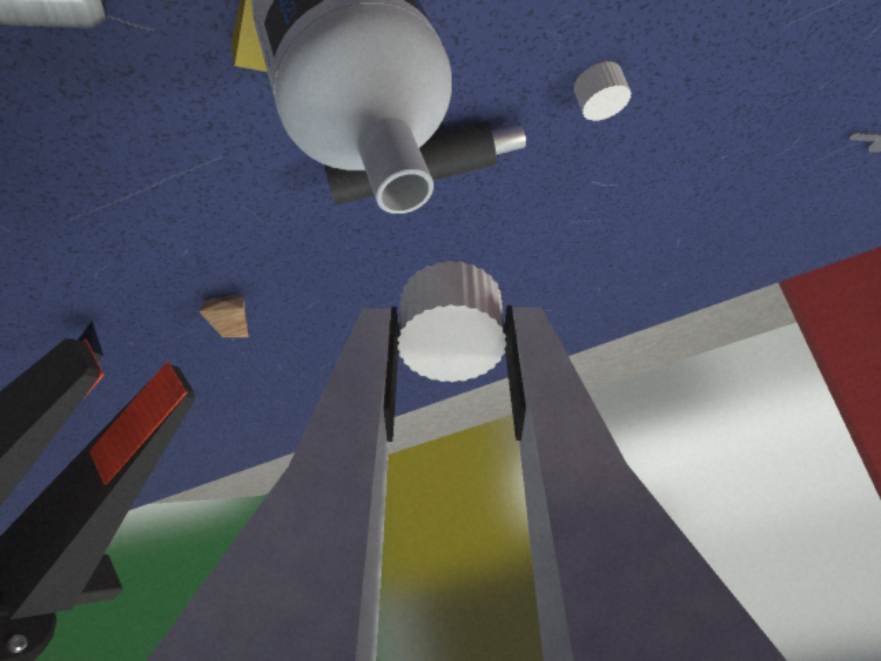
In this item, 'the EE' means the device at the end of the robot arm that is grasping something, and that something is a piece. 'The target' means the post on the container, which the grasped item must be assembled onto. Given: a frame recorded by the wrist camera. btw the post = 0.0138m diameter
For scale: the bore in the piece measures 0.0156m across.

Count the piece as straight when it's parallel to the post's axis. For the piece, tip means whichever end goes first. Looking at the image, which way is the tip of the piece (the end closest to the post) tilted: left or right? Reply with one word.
right
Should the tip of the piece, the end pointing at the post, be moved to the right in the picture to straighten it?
No
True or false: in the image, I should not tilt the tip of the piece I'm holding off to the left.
False
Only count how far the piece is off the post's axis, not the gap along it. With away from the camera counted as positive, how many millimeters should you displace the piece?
5 mm
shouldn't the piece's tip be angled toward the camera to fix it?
yes
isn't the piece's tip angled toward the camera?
no
